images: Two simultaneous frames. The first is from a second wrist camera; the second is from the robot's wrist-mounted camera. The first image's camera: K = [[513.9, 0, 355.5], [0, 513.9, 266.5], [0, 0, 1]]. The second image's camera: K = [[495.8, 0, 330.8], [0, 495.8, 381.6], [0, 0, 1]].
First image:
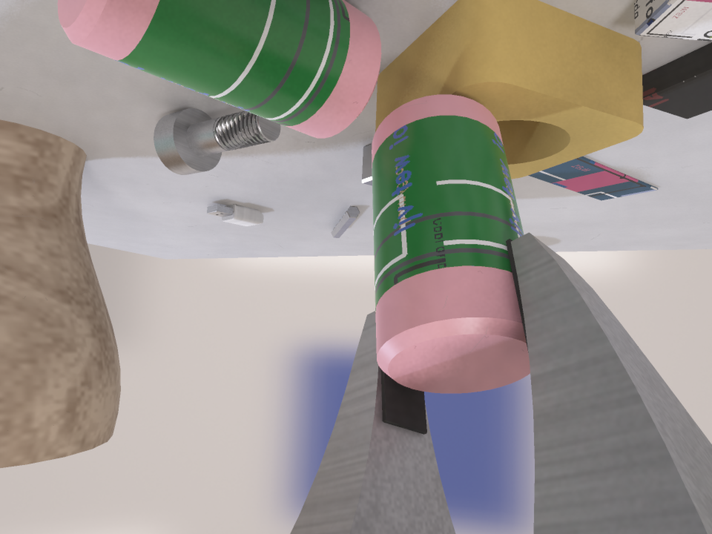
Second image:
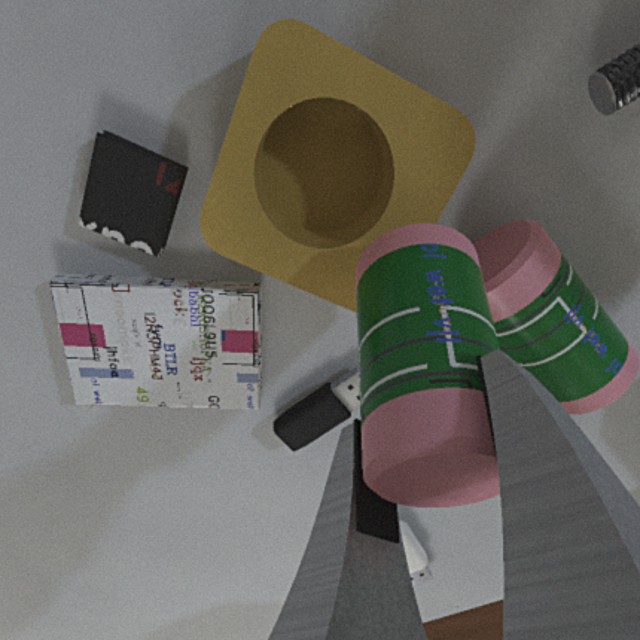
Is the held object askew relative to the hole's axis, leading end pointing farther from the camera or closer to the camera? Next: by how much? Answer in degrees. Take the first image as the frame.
Farther, 26°
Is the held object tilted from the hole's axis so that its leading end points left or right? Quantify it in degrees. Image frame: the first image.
Left, 8°
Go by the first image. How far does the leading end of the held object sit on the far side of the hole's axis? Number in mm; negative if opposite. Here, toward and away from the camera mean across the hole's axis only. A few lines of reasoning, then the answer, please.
Leading end at x=434, y=141, hole at x=504, y=145
Gap along the axis ≈ 8.0 mm
Pushed straight in, it lands at x=435, y=111
Its miss has a component of 36.7 px closer to the camera
Scale that way ≈ 1.44 px/mm
Offset = 36.7 / 1.44 = 25.5 mm
Answer: -25.5
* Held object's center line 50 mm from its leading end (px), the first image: x=456, y=320
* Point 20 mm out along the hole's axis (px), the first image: x=503, y=212
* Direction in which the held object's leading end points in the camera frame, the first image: [0.00, -0.83, 0.56]
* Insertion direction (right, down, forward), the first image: [0.04, -0.99, 0.13]
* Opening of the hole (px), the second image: x=324, y=178
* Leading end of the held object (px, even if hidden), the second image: x=415, y=267
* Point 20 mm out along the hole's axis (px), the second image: x=327, y=190
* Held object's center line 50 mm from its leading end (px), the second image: x=438, y=438
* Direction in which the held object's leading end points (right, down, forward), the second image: [0.00, -0.83, 0.56]
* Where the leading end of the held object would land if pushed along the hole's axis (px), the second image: x=409, y=259
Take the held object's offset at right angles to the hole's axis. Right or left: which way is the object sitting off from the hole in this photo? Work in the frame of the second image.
right
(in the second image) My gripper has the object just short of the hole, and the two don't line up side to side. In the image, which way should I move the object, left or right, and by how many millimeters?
Left, 23.3 mm
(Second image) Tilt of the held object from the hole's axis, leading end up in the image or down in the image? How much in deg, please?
Up, 27°
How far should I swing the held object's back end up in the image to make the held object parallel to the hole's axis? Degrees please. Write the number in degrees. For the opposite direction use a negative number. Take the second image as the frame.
+27
